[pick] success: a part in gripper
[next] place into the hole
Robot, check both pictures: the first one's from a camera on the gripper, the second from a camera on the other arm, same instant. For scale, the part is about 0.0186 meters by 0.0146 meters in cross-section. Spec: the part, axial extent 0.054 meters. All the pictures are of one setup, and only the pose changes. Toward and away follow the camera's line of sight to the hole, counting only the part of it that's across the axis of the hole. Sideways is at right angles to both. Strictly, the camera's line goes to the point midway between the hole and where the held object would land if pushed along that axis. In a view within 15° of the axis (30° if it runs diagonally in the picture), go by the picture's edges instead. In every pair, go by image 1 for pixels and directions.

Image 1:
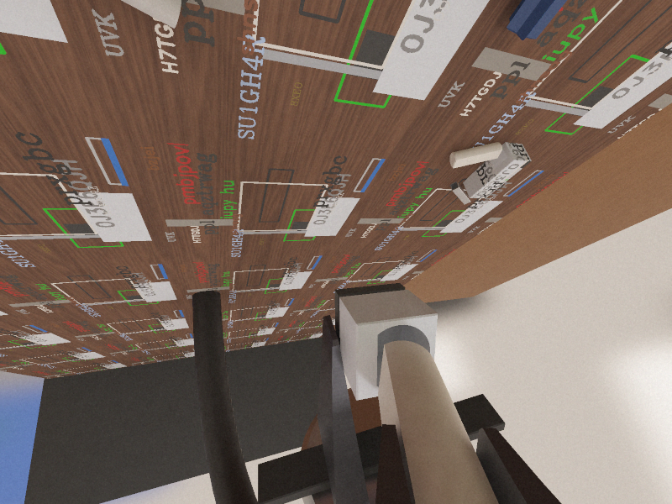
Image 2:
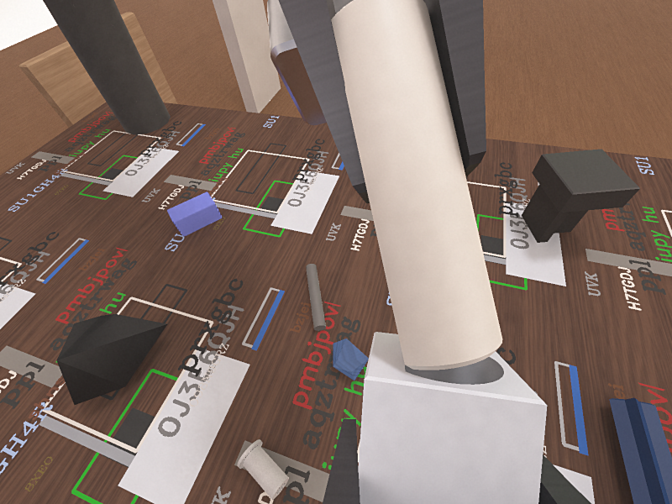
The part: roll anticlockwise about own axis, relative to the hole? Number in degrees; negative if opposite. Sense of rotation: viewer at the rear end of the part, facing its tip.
-5.3
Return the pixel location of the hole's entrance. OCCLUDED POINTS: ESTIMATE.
(397, 357)
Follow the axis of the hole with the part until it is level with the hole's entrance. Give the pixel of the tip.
(396, 364)
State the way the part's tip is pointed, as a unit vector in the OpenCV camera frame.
[0.05, -0.24, 0.97]

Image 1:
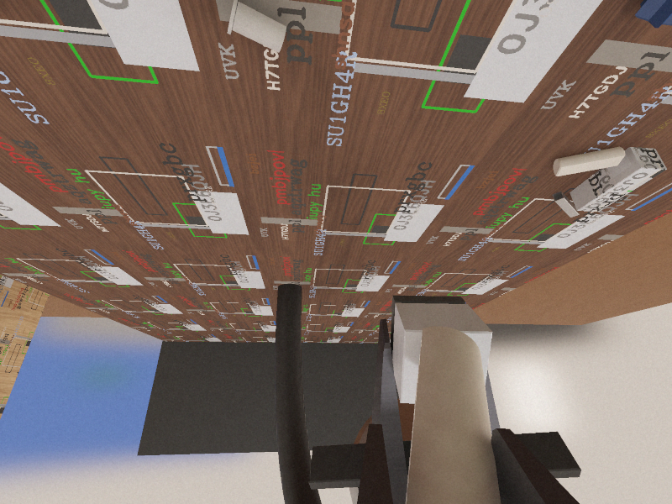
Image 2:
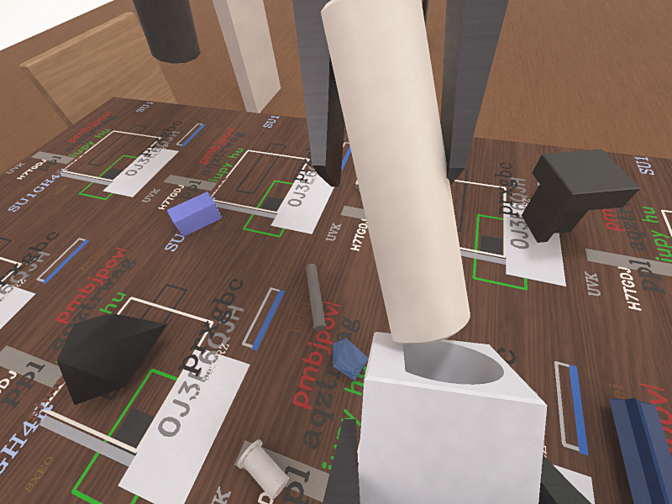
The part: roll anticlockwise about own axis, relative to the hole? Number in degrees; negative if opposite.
0.0
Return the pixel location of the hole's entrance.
(445, 369)
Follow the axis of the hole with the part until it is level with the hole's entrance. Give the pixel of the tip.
(437, 344)
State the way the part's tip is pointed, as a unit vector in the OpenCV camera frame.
[0.30, -0.45, 0.84]

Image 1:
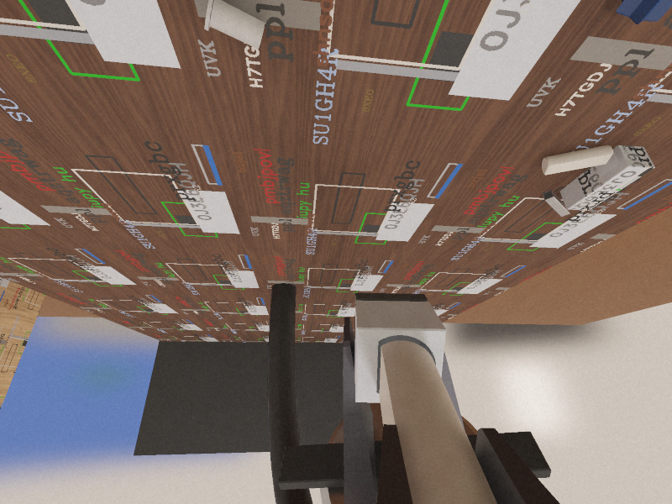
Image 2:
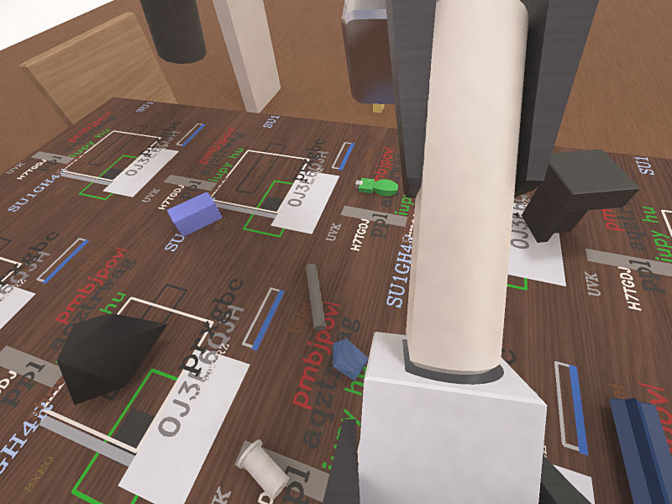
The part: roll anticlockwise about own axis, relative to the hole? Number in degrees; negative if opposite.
0.0
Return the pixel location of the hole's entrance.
(399, 368)
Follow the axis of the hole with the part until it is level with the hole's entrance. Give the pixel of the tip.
(399, 368)
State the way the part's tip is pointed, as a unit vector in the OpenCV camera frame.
[0.05, -0.24, 0.97]

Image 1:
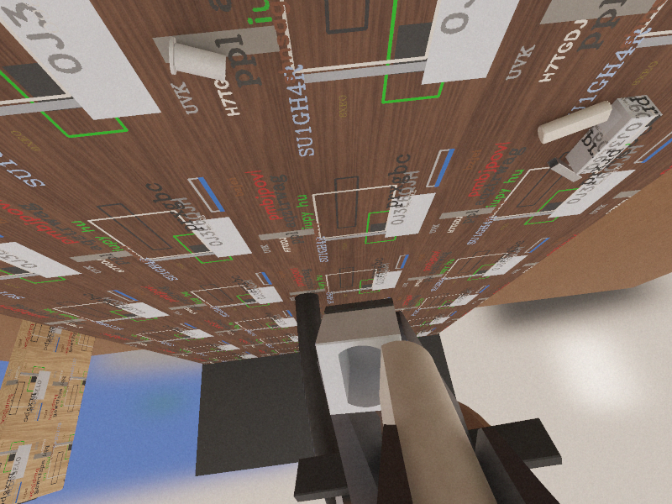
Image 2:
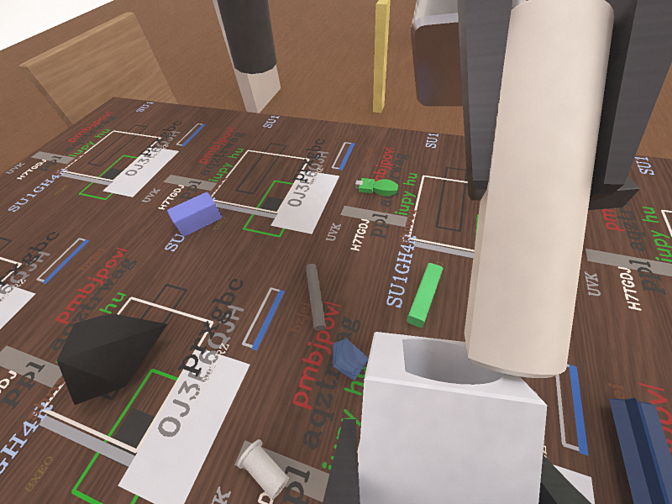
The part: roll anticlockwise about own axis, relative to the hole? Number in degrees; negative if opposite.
-10.0
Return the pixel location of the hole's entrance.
(363, 377)
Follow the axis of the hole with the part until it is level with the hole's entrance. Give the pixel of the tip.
(399, 367)
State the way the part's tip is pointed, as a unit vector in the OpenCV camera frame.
[0.05, -0.24, 0.97]

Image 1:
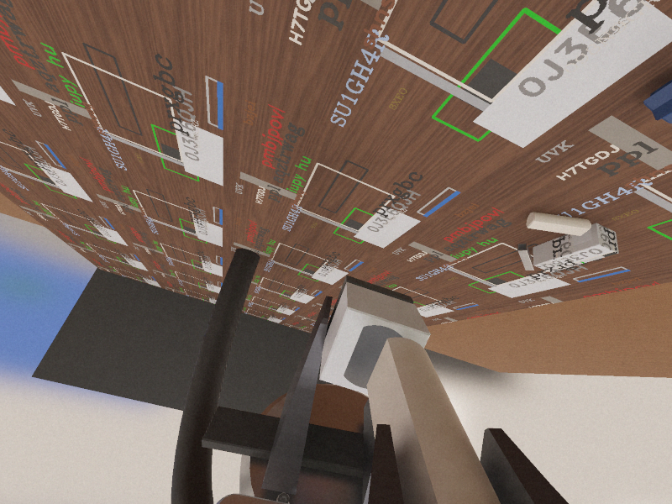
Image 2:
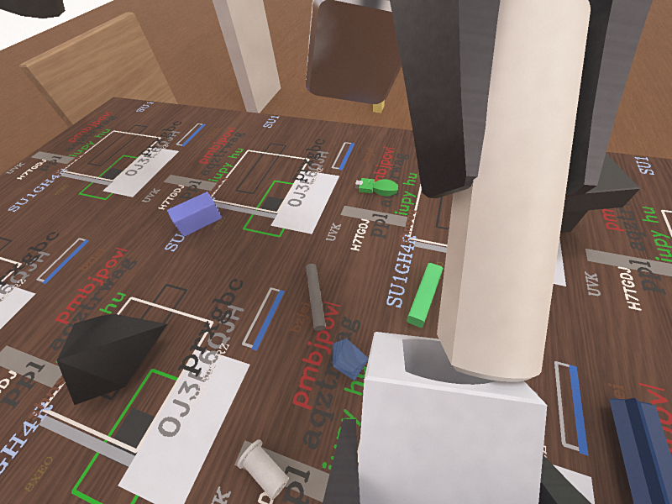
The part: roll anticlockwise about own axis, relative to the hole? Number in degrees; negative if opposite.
0.2
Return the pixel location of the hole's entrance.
(373, 358)
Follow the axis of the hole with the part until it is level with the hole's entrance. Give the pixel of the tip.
(394, 364)
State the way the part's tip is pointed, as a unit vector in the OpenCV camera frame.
[-0.01, -0.28, 0.96]

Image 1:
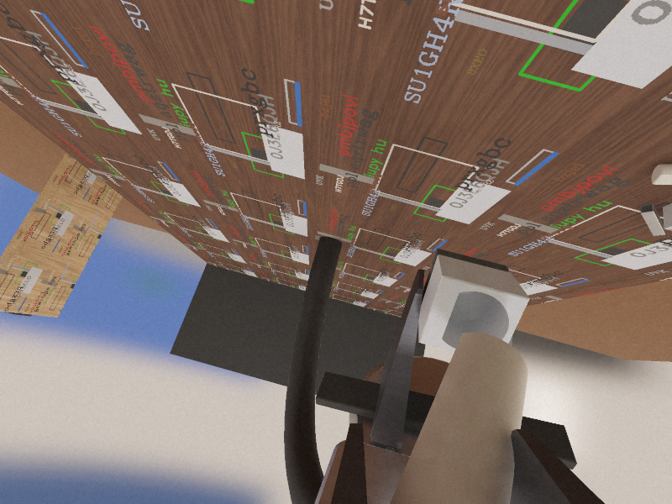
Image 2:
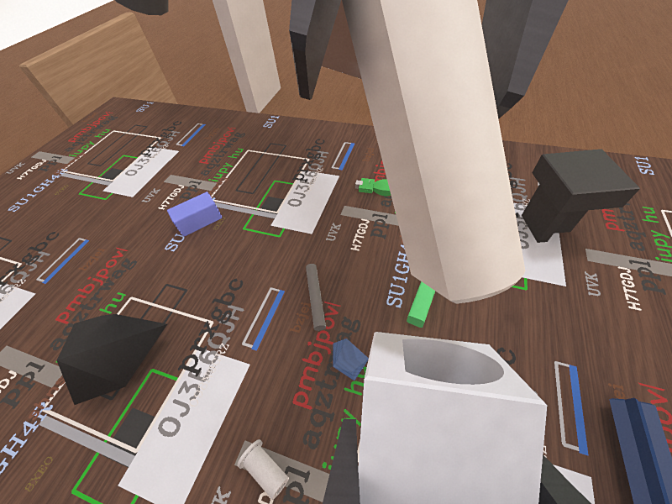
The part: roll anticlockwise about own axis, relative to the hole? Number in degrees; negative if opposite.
16.0
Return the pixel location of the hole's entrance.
(470, 322)
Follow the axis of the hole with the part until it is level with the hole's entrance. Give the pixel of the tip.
(475, 331)
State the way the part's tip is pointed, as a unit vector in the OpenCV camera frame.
[0.55, -0.41, 0.73]
